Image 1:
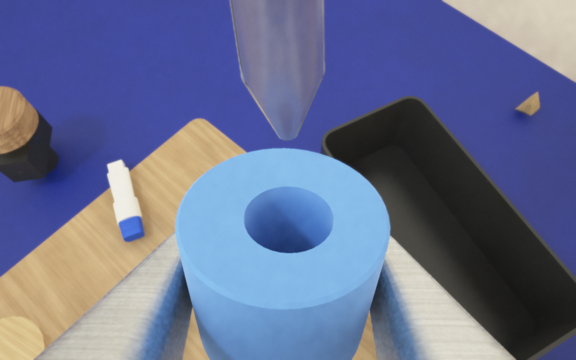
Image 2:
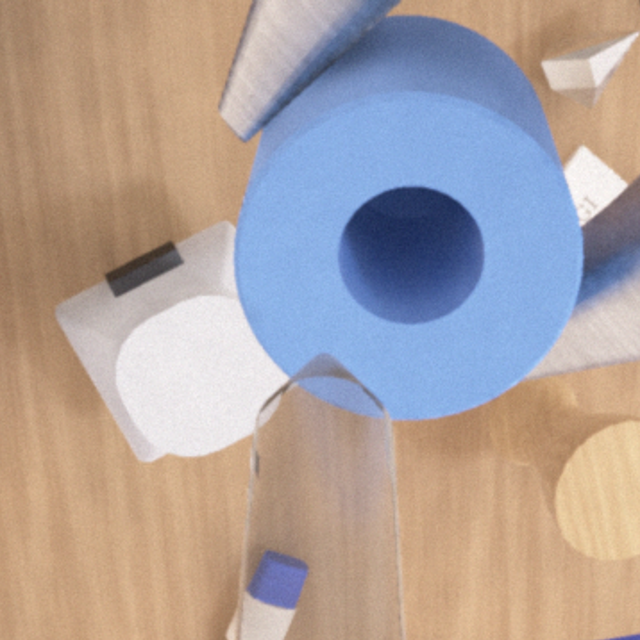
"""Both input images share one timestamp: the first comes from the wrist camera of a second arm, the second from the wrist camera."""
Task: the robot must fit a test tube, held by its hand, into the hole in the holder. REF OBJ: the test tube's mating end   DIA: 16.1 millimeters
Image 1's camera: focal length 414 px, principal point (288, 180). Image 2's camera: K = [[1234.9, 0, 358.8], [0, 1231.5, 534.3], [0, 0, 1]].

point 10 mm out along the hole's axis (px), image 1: (290, 181)
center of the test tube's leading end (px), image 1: (287, 135)
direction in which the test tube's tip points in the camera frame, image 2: [-0.01, -0.65, 0.76]
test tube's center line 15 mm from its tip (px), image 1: (282, 70)
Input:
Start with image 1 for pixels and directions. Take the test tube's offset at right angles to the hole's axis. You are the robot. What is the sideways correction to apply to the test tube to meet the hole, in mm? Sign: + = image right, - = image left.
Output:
+0.7 mm
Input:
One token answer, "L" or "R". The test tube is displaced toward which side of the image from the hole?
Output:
L
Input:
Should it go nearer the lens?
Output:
Yes
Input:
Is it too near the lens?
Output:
No
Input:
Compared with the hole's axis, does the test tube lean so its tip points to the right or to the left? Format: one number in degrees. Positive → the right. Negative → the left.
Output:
5
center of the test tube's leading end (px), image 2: (324, 366)
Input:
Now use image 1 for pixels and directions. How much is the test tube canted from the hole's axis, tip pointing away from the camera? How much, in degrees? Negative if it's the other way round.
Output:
-2
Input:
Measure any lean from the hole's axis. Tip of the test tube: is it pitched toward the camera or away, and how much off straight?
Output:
Toward, 2°
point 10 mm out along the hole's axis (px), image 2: (412, 290)
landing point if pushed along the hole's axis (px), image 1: (286, 170)
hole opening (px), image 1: (288, 217)
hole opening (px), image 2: (411, 257)
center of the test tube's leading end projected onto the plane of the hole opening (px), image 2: (327, 331)
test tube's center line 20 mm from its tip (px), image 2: (323, 464)
